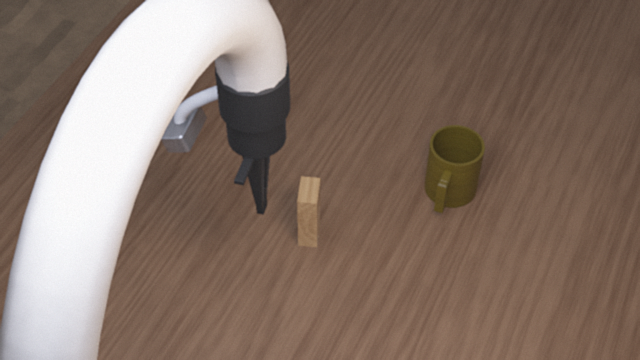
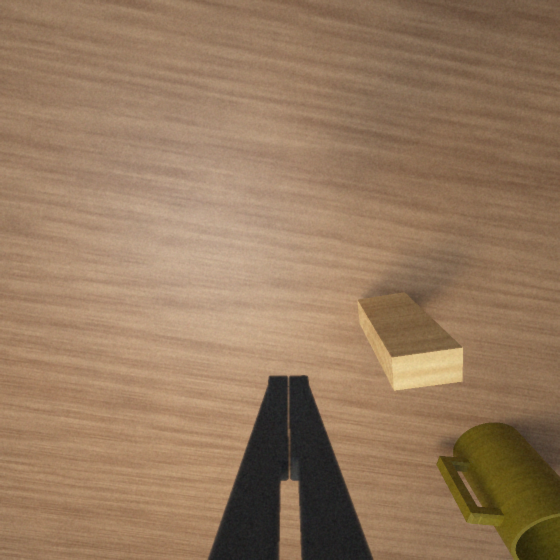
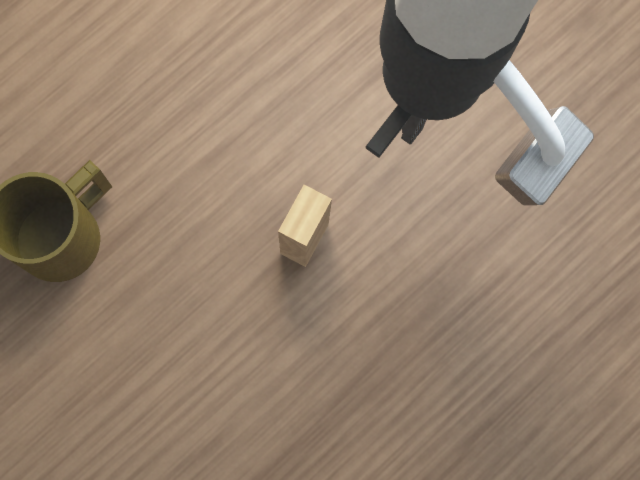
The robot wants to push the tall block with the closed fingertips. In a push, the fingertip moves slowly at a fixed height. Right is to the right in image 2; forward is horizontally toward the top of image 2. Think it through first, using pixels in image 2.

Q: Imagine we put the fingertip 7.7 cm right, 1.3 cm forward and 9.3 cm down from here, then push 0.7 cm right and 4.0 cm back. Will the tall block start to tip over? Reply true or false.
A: Center of mass: [400, 333]
Path: [400, 281] to [402, 333]
The push is 5.2 cm up, and the edge of the base is 1.2 cm past the center of mass.
Tipping takes table friction over about 0.2, and most tables have more.
Answer: true
